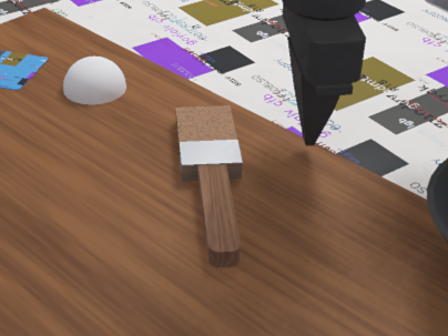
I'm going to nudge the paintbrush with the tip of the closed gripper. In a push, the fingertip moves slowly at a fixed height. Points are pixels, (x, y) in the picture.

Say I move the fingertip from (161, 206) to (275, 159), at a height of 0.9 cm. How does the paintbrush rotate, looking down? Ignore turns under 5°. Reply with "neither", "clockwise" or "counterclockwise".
counterclockwise
